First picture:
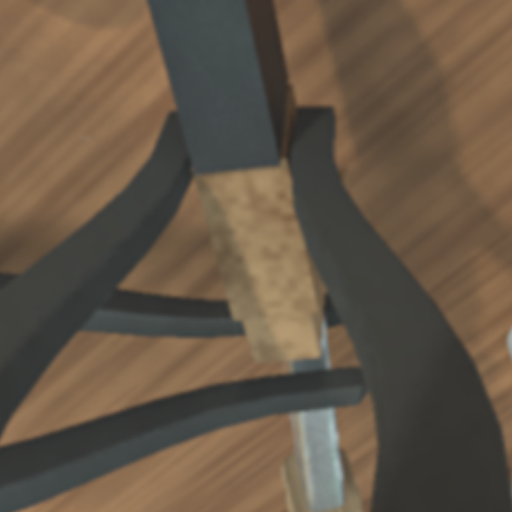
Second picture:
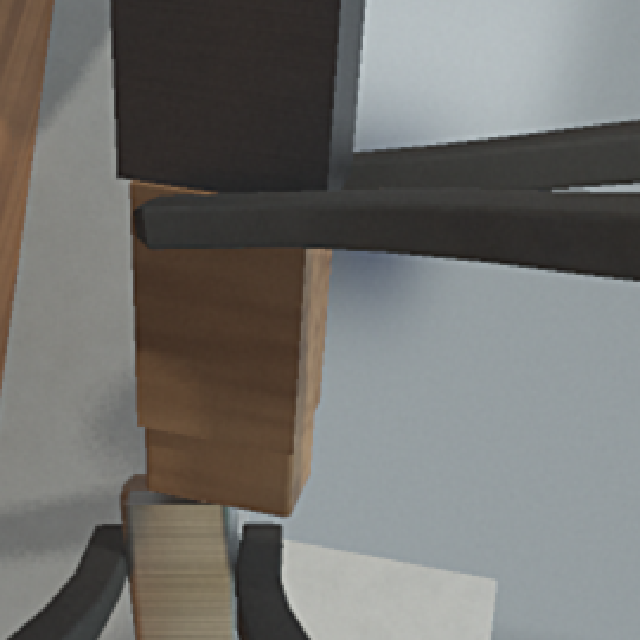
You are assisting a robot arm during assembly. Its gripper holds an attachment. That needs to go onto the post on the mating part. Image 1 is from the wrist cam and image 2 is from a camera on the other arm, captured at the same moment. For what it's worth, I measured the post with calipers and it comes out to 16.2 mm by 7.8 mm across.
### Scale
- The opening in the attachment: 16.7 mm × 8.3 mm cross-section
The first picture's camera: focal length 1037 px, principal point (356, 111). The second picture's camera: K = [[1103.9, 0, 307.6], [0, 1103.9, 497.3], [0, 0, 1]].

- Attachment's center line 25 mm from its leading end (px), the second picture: (233, 318)
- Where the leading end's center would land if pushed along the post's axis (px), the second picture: (230, 490)
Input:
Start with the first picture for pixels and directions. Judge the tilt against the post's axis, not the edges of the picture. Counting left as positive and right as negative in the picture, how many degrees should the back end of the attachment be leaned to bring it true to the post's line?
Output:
-4°
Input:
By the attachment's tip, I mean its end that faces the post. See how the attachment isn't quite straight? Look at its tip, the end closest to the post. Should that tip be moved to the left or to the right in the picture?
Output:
Left
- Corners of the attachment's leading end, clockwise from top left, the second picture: (174, 446), (311, 472), (289, 520), (144, 491)
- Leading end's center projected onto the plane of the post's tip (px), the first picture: (291, 324)
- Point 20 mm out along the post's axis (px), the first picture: (286, 207)
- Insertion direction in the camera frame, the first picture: [0.07, 0.87, 0.48]
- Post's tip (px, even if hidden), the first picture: (297, 295)
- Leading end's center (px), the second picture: (229, 481)
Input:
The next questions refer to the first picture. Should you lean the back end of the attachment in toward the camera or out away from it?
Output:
away
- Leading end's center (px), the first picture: (290, 318)
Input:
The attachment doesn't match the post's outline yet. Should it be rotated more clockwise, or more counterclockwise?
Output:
It should be rotated more counterclockwise.
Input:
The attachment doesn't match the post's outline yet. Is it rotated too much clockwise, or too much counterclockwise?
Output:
It's rotated too much clockwise.
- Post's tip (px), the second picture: (177, 481)
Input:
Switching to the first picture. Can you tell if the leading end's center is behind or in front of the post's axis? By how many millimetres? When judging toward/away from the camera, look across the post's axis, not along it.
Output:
7.8 mm in front
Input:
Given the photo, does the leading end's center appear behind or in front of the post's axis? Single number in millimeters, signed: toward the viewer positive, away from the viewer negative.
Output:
+7.8
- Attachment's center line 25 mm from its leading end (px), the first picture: (265, 212)
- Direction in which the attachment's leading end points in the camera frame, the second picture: [-0.06, 0.82, 0.58]
